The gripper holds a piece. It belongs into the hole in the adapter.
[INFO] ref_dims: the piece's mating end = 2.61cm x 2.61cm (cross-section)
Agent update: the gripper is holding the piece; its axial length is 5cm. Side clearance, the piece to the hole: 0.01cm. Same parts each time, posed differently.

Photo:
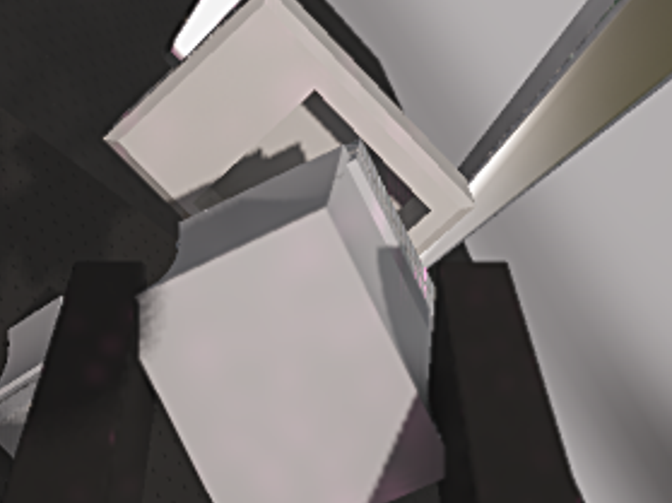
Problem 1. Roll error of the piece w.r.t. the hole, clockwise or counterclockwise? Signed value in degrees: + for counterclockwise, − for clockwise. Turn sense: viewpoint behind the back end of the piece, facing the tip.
-16.9
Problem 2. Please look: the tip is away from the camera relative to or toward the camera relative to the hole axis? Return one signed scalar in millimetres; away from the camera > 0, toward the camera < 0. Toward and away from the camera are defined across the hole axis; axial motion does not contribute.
2.3
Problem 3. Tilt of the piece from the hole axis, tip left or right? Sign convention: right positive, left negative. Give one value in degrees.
3.3
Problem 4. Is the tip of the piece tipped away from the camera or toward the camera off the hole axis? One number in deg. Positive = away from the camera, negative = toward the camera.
3.6

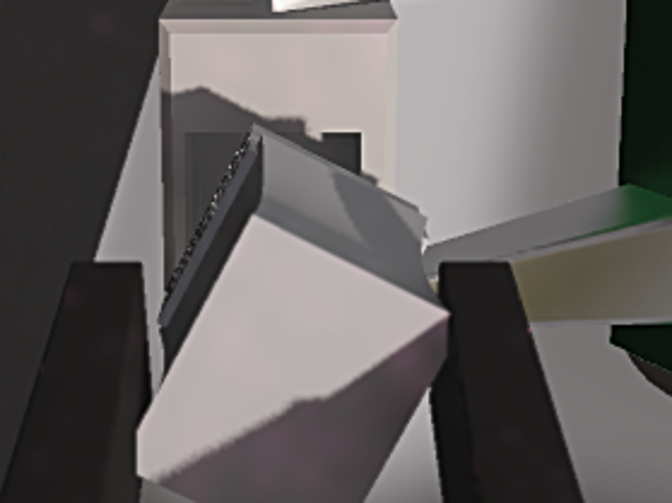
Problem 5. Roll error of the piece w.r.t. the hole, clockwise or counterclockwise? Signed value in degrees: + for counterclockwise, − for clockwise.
-27.4
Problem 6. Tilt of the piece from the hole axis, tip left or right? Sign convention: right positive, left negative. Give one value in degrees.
0.4
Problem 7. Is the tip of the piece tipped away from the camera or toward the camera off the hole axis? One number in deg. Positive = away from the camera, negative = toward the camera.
3.2

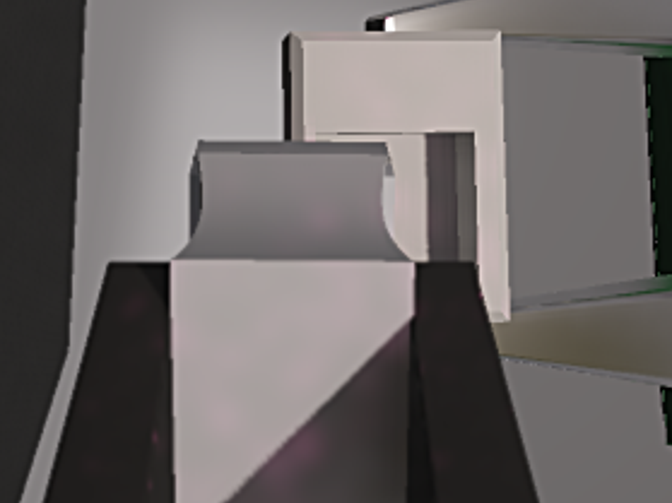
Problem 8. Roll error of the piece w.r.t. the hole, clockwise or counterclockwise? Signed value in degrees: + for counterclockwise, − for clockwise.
-0.6
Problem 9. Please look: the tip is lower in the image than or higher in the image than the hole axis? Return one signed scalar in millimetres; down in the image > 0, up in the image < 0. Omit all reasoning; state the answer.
0.9
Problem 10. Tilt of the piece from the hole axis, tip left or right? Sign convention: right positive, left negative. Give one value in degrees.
5.2
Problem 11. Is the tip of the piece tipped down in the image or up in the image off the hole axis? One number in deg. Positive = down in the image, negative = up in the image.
-17.6
